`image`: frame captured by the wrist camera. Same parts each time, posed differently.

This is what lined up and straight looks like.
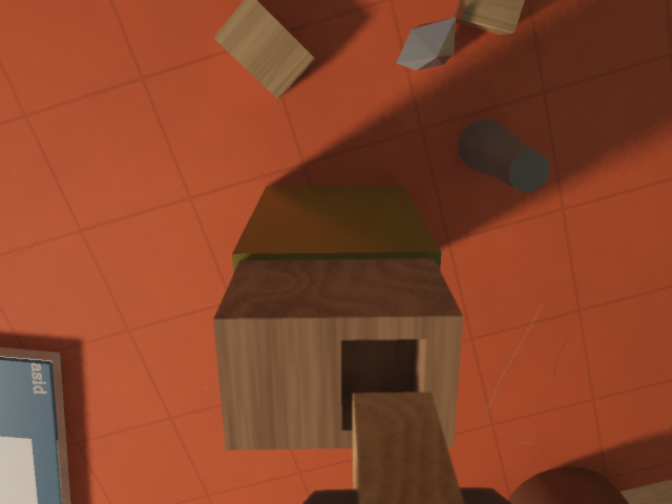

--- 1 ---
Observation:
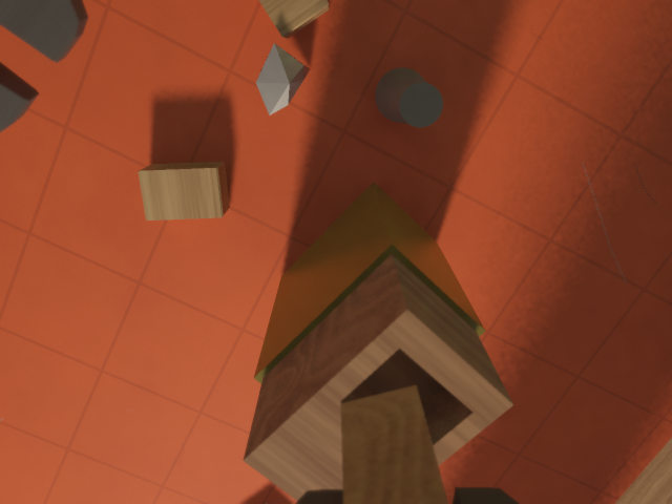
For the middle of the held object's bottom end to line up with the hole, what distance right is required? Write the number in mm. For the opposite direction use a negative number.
4.3

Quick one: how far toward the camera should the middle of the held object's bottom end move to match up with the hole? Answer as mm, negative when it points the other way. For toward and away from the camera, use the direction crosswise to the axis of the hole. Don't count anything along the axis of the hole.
-5.0

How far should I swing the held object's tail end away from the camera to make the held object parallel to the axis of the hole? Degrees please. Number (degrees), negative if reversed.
-1

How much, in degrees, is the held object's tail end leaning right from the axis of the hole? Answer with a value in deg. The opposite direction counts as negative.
1
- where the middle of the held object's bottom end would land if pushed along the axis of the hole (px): (384, 391)
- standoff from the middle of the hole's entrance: 14.7 mm

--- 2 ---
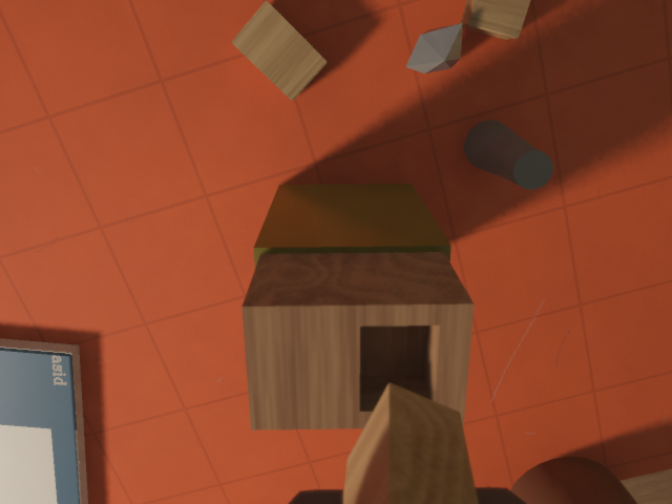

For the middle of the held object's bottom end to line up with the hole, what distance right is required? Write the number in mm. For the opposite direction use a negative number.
2.0

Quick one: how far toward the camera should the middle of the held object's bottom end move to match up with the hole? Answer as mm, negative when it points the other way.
-1.8

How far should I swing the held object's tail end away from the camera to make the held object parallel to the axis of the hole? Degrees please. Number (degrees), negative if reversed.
1

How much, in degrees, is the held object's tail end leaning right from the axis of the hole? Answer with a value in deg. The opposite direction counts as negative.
-6
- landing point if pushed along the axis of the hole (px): (389, 365)
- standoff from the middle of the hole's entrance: 25.2 mm

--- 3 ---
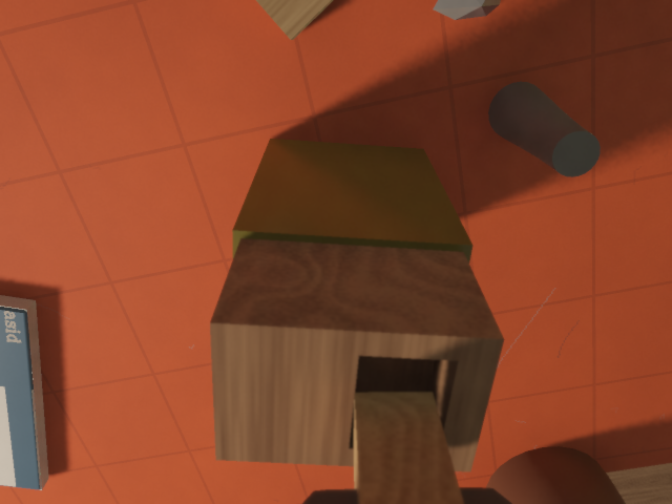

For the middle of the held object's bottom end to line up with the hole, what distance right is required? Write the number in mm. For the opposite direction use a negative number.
2.5

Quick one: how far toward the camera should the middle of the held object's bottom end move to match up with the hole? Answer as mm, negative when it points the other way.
4.5

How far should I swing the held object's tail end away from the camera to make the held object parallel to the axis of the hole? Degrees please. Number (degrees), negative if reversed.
7

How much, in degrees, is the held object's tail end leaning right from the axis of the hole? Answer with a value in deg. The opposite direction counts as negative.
1
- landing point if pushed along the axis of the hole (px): (390, 425)
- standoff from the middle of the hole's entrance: 2.2 mm

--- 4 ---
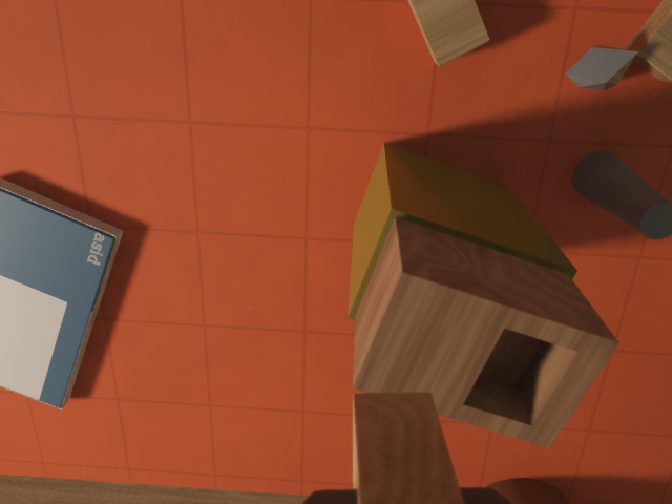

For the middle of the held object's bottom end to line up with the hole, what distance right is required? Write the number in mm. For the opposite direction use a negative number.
29.1

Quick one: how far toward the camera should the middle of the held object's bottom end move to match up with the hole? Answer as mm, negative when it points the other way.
-13.6

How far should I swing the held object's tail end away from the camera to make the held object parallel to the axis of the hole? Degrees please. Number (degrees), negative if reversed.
3

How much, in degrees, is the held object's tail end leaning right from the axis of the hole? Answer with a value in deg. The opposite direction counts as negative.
5
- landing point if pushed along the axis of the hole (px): (386, 356)
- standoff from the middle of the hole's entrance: 25.8 mm

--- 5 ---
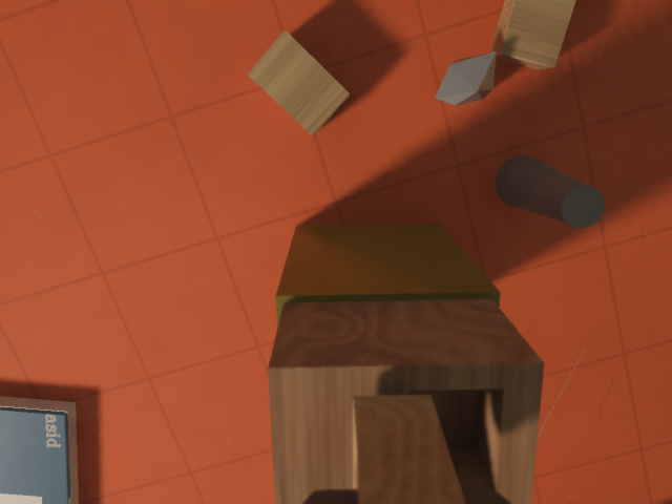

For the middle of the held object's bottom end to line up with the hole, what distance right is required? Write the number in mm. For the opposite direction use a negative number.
11.7

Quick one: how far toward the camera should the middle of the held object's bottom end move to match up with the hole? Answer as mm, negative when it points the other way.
-5.7

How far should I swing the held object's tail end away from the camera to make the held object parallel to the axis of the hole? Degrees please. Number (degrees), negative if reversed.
-1

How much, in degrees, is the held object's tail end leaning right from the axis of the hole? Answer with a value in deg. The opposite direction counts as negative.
0
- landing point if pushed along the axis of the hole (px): (389, 432)
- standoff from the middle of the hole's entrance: 1.9 mm

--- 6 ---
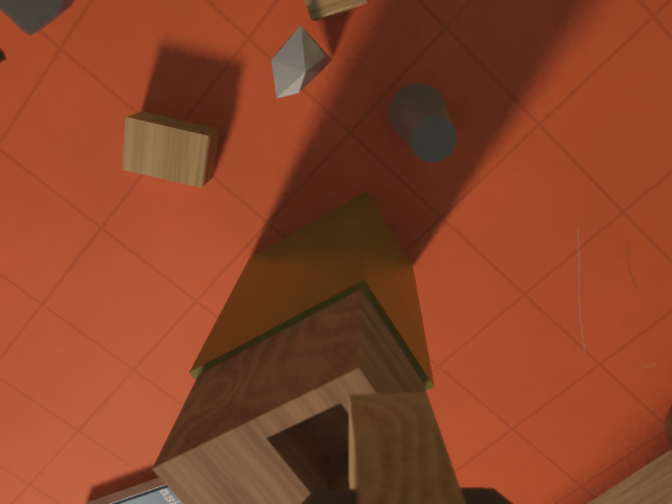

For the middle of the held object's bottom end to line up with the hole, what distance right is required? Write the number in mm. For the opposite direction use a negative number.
-10.8

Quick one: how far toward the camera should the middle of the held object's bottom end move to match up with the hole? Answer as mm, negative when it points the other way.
-11.8

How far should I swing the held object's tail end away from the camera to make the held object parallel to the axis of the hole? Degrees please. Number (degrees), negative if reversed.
3

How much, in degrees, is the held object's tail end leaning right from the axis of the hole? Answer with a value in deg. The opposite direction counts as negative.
6
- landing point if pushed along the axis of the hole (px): (385, 417)
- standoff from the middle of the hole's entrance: 5.3 mm

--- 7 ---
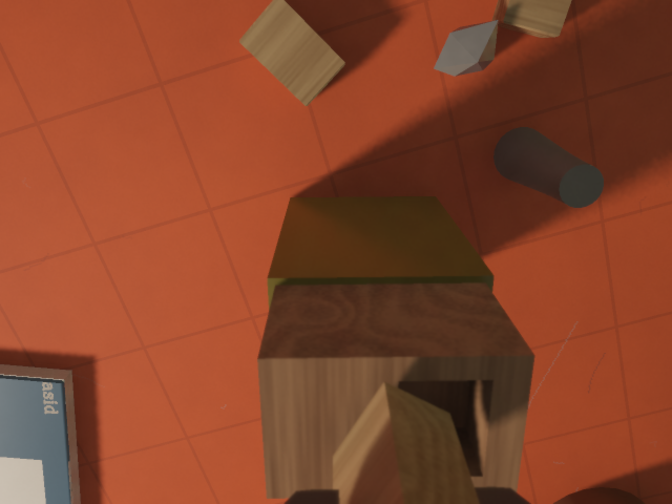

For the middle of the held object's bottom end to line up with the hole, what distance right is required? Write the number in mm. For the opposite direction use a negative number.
10.2

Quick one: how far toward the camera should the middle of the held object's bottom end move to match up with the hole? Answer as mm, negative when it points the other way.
-4.5

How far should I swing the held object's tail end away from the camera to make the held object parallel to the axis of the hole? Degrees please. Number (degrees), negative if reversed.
0

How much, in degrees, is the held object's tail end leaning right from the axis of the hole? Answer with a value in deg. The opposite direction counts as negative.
0
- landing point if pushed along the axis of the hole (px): (388, 422)
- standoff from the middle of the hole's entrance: 3.3 mm
